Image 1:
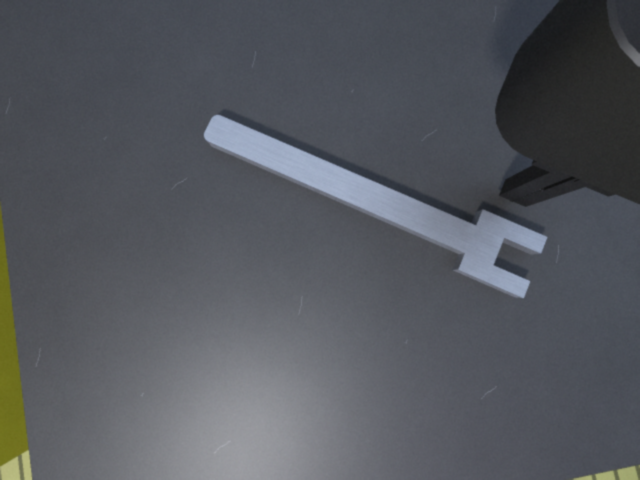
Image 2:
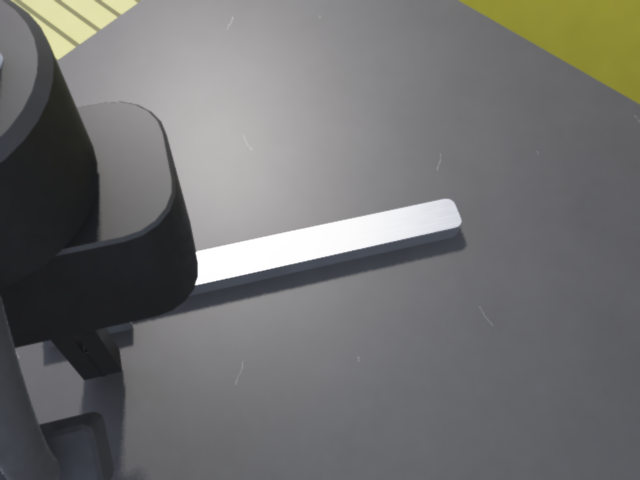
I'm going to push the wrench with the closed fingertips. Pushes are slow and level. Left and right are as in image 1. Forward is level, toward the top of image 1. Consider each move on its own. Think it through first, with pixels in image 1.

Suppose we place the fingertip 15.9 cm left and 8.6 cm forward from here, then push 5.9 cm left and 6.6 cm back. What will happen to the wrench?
Center of mass: [382, 203]
Path: [273, 69] to [183, 164]
Looking along the push, its line passes 11.6 cm right of the center of mass.
Pushing on the right turns it counterclockwise.
Answer: It slides, and turns counterclockwise by about 15° (seen from above).

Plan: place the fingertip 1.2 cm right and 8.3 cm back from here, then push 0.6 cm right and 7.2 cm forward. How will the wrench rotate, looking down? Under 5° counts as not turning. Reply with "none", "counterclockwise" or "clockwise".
Center of mass: [382, 203]
Path: [539, 322] to [542, 211]
Looking along the push, its line passes 10.4 cm right of the center of mass.
Pushing on the right turns it counterclockwise.
Answer: counterclockwise
